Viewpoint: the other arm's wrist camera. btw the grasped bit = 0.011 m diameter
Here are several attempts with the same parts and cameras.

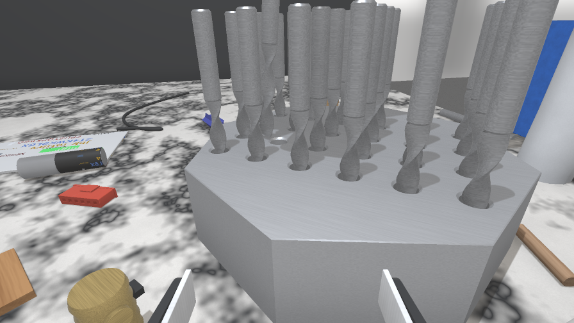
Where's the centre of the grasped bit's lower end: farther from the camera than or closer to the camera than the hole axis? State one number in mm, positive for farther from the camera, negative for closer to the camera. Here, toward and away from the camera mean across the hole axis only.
7
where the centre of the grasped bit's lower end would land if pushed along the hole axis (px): (266, 137)
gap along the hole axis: 3 mm

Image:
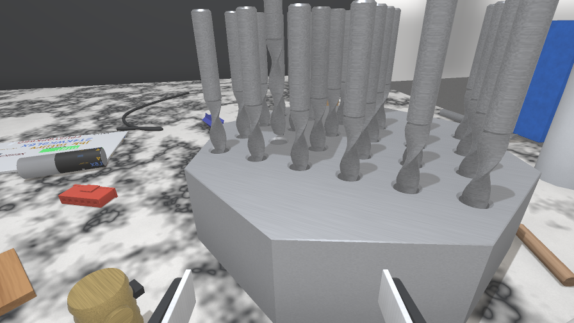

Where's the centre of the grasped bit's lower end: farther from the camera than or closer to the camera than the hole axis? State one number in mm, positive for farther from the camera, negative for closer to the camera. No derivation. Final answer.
0
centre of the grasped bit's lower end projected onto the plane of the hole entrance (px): (278, 140)
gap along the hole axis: 6 mm

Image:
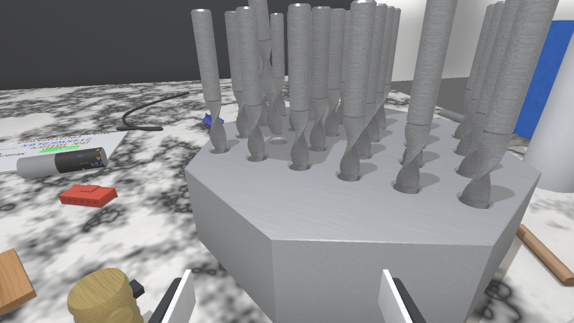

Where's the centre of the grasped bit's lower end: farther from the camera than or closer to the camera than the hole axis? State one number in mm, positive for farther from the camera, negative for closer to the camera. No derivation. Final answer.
1
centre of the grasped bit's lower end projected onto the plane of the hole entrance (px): (276, 140)
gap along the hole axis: 6 mm
